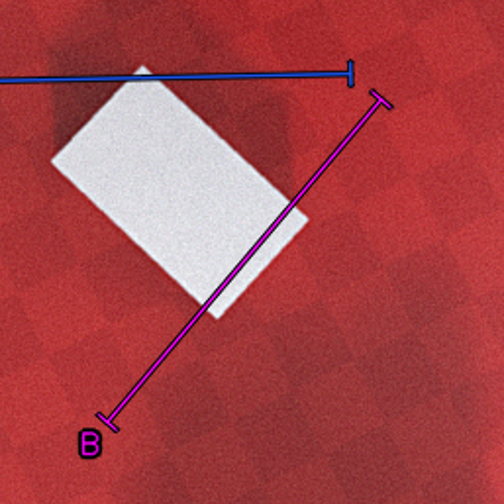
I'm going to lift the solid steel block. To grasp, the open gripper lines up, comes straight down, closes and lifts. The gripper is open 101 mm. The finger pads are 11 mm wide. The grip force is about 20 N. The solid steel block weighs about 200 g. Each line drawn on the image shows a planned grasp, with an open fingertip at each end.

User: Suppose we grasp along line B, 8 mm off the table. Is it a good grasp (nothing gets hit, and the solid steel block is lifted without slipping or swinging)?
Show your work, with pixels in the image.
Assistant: Open fingertips: [107, 422] and [381, 99]
Way in: clear.
The fingers overlap it by 8 mm from their tips.
Width at the pads: 30 mm
Once gripped, the pads press on it head-on.
Weight: about 200 g
Center of mass: [177, 192], 23 mm horizontally from the middle of where it's gripped
The pads can hold that.
Answer: Yes.
